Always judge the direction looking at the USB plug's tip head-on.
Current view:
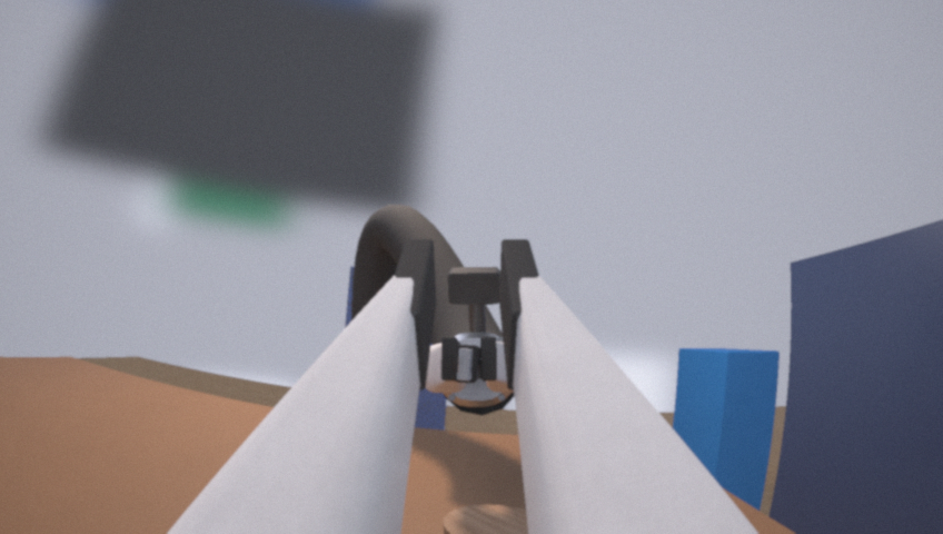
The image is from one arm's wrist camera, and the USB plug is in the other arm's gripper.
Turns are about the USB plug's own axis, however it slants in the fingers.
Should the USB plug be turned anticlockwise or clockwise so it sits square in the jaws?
Anticlockwise
